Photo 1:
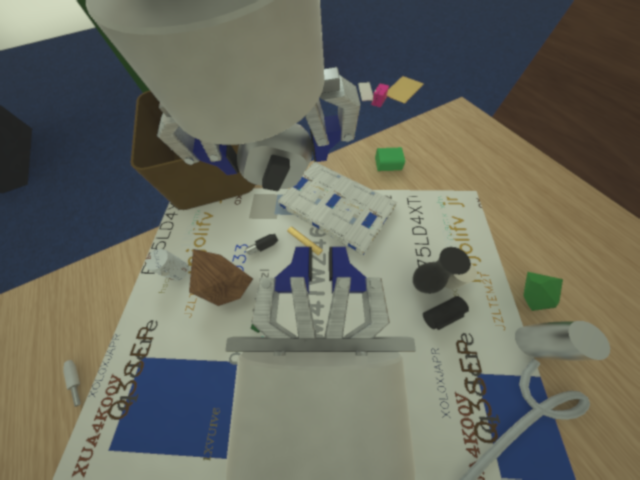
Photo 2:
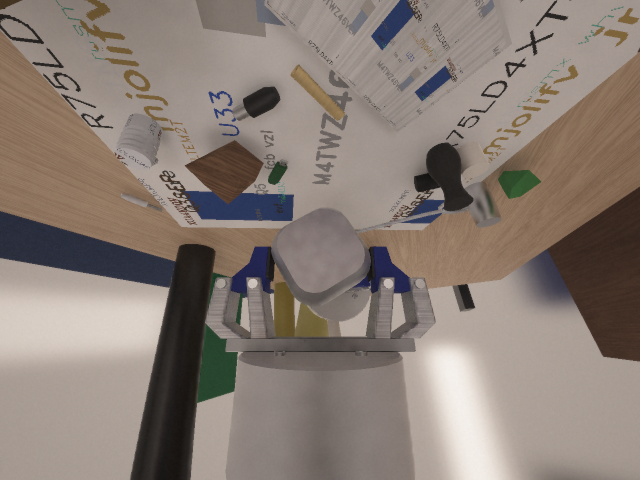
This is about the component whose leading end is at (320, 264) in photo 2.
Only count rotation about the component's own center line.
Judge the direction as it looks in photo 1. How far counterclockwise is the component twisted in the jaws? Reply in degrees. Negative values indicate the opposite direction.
-31

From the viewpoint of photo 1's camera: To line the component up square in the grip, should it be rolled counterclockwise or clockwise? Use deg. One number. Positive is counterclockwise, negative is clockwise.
31

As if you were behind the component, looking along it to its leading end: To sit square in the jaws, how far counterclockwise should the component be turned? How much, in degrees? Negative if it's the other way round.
-31
